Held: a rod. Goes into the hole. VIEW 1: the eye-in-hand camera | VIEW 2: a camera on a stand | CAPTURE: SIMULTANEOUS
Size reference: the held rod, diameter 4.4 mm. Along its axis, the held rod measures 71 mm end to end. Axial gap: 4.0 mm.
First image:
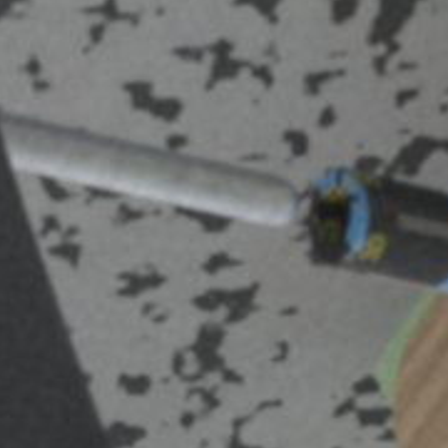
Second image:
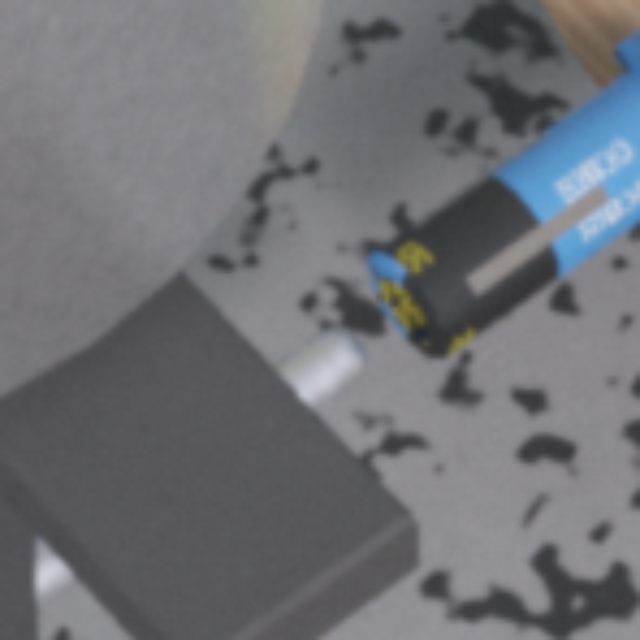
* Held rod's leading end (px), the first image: (294, 204)
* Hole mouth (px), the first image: (333, 215)
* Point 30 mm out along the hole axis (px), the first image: (26, 145)
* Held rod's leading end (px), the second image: (359, 343)
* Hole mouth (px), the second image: (404, 309)
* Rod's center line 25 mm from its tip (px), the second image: (70, 549)
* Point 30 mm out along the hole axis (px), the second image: (57, 555)
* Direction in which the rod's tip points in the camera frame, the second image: [0.77, -0.56, 0.29]
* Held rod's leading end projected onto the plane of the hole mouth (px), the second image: (404, 311)
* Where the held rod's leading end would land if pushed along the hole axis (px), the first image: (332, 213)
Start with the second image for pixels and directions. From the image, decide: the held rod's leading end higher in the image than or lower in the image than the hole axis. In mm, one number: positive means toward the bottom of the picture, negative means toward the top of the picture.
0.1
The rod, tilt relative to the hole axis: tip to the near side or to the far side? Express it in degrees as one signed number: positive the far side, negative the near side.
0
